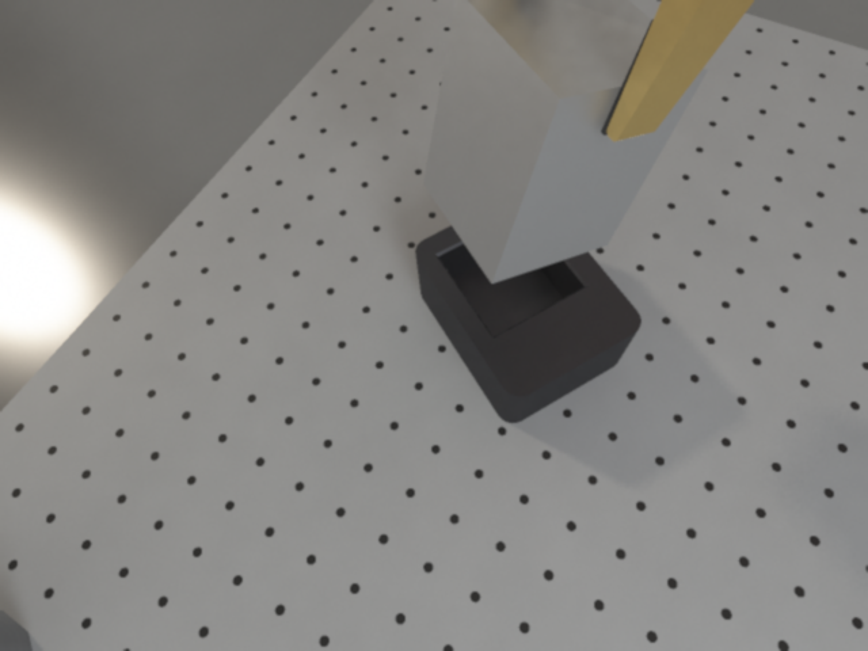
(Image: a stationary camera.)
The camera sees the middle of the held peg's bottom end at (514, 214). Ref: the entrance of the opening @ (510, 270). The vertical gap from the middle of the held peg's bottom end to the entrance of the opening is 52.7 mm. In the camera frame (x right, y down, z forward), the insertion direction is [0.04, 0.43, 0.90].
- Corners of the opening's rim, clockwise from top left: (438, 255), (525, 210), (585, 285), (493, 335)
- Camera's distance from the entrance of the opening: 22.3 cm
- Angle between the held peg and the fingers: 0°
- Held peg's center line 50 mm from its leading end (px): (575, 46)
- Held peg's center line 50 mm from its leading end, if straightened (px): (533, 68)

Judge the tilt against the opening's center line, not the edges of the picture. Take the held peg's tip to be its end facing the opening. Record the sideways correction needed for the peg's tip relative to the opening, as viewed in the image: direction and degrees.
Right, 9°

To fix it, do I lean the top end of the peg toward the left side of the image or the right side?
Left side
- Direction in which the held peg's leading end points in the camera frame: [-0.15, 0.57, 0.81]

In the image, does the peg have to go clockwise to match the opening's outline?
No.
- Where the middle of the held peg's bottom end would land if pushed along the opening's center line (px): (503, 301)

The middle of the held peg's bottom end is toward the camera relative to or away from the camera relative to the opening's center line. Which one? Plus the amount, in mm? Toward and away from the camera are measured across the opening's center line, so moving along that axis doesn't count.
Toward, 14 mm

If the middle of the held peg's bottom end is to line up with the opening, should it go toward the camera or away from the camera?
Away

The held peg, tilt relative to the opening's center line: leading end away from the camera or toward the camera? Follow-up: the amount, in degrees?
Toward, 11°
